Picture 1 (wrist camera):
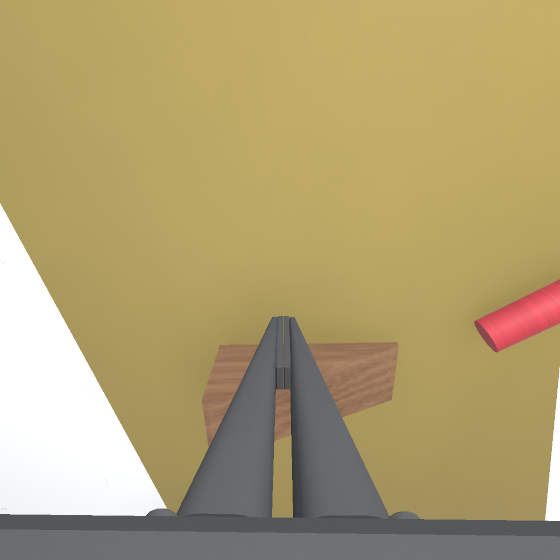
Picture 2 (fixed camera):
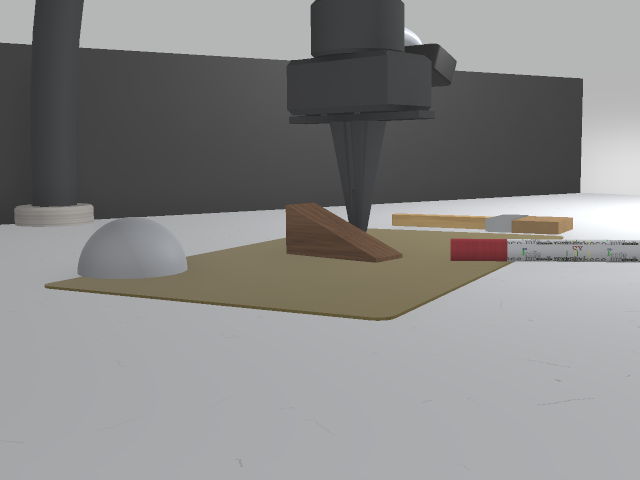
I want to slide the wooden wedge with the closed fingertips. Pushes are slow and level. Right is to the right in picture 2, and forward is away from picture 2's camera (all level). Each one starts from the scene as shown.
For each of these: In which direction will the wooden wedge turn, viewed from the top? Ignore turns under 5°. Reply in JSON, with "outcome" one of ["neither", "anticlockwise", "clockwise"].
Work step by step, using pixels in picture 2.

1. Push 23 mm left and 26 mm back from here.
Center of mass: (330, 237)
Path: (358, 232) to (330, 236)
The line of the push goes through the center of mass.
That leaves almost no lever to turn it.
Answer: {"outcome": "neither"}

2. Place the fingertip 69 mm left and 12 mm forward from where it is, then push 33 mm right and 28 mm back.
Center of mass: (330, 237)
Path: (274, 232) to (313, 235)
The line of the push goes through the center of mass.
That leaves almost no lever to turn it.
Answer: {"outcome": "neither"}
